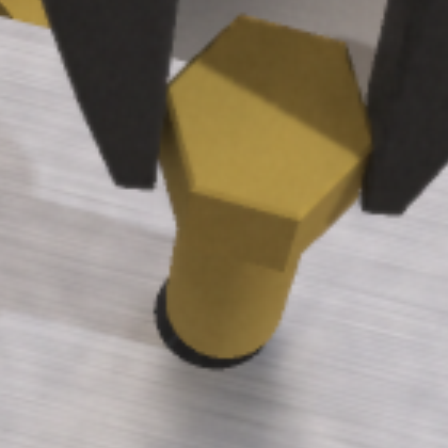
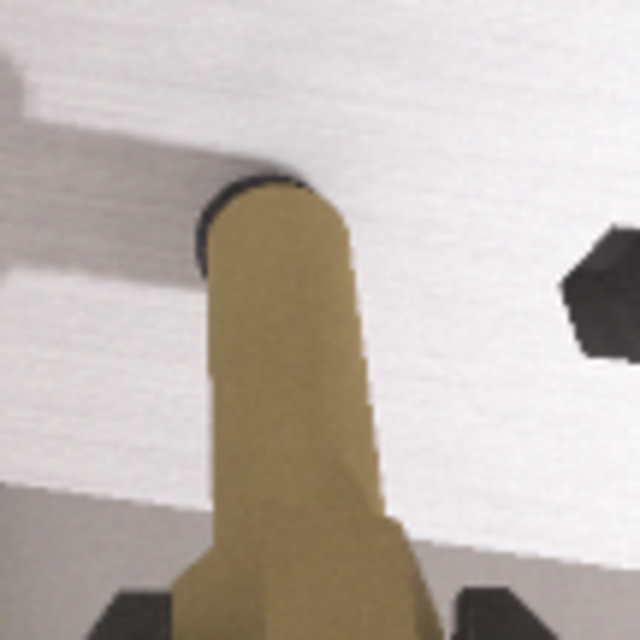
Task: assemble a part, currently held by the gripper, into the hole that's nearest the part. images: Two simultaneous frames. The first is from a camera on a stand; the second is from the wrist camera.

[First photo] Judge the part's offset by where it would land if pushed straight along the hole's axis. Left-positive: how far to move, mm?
1 mm
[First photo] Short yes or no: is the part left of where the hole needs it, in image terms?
No
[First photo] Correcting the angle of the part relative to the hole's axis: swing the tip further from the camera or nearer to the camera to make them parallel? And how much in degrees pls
nearer, 13°
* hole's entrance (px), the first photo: (214, 313)
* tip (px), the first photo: (224, 299)
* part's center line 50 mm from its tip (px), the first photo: (255, 172)
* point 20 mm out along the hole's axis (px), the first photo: (228, 227)
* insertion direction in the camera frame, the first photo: [-0.06, 0.57, 0.82]
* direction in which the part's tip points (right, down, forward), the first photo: [-0.04, 0.38, 0.92]
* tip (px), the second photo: (278, 248)
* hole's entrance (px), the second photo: (266, 243)
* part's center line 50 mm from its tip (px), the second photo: (305, 604)
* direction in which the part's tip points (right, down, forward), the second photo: [0.02, -0.58, 0.82]
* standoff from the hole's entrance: 3 mm
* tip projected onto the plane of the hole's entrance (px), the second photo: (276, 239)
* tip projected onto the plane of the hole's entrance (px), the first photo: (222, 311)
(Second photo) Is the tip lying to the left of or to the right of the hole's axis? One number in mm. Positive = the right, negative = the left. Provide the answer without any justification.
1
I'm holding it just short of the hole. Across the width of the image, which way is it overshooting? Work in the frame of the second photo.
To the right.
